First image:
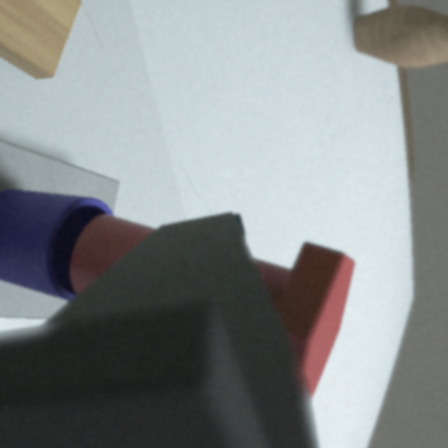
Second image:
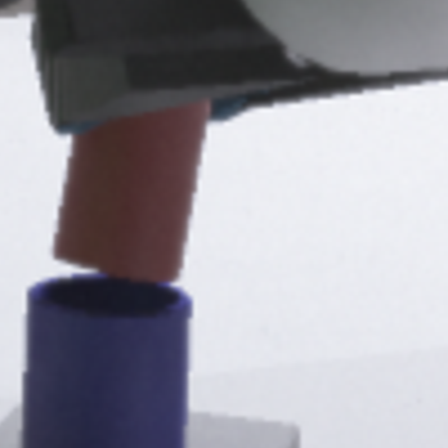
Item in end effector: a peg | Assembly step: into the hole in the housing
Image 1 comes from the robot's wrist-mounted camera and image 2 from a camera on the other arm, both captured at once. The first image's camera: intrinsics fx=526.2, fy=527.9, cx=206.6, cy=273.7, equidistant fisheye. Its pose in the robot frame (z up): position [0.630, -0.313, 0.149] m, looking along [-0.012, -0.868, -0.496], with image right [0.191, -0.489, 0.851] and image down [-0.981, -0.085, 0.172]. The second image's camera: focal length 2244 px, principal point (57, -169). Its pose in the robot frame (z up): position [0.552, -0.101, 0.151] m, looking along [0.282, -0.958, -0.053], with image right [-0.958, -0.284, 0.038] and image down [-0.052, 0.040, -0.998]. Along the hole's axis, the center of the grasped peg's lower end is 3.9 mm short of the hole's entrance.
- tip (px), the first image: (98, 256)
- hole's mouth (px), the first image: (86, 250)
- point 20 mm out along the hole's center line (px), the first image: (162, 265)
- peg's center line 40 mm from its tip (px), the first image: (278, 317)
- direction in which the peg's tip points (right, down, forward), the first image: [-0.88, -0.28, 0.38]
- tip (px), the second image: (115, 266)
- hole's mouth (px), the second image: (109, 293)
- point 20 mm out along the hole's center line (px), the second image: (115, 149)
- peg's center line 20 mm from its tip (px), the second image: (141, 122)
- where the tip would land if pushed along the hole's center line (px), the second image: (114, 294)
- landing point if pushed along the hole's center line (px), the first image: (85, 254)
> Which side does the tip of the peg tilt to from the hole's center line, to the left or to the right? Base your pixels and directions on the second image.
left
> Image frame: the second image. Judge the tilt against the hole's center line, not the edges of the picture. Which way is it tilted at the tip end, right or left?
left
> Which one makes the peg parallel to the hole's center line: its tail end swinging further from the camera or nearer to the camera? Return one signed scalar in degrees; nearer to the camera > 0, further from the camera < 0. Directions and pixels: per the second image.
6
